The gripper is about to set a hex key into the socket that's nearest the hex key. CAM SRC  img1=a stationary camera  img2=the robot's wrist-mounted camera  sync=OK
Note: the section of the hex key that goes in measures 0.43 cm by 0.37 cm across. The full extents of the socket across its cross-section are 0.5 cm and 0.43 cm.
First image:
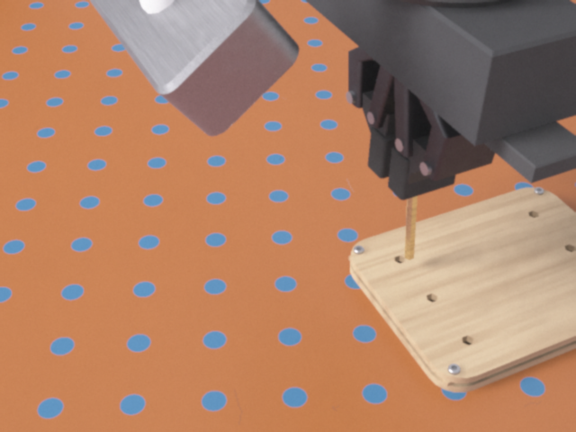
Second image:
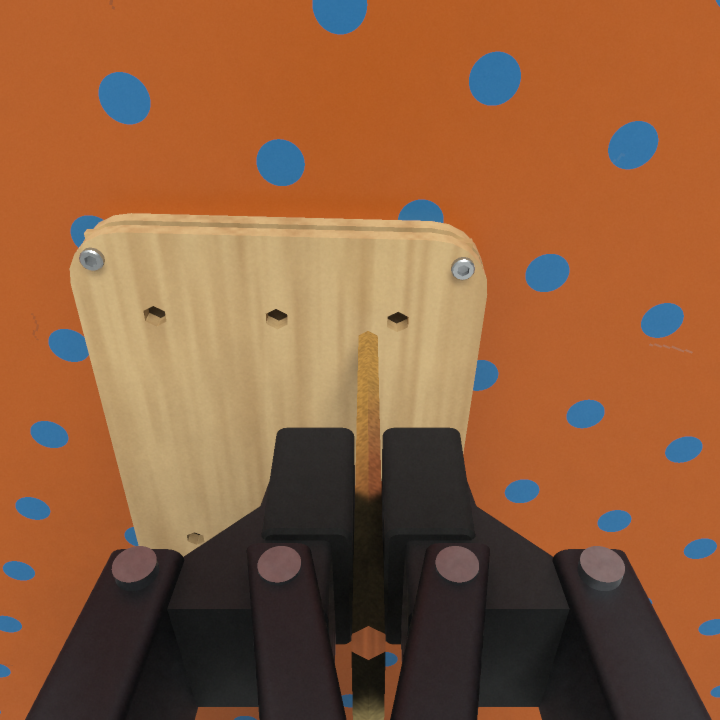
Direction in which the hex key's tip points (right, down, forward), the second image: [0.00, -0.54, 0.84]
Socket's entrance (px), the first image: [399, 259]

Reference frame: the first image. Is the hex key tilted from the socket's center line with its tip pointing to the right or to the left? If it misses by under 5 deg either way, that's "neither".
neither

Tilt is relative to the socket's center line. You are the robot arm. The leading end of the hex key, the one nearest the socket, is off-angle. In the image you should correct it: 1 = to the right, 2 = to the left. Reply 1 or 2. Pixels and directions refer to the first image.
2
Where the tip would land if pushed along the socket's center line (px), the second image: [368, 321]
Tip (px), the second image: [368, 339]

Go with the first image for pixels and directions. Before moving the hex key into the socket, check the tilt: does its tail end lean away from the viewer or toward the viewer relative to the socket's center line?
Toward
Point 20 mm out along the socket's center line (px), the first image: [404, 222]
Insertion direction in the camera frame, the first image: [0.00, 0.77, 0.64]
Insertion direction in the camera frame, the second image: [0.00, -0.60, 0.80]

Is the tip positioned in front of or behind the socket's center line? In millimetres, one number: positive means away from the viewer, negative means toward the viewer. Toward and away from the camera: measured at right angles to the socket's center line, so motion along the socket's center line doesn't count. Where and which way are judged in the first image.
-4.8

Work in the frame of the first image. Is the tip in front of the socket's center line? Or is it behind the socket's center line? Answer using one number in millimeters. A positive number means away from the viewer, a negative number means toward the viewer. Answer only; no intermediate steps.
-4.8
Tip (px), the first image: [409, 256]
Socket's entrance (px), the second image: [397, 322]

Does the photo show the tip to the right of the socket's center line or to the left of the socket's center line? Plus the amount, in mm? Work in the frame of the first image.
Right, 3.5 mm
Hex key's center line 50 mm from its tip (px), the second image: [368, 528]
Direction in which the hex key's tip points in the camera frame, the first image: [0.06, 0.74, 0.67]
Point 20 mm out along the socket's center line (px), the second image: [401, 383]
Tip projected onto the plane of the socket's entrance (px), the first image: [407, 268]
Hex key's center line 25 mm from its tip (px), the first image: [411, 210]
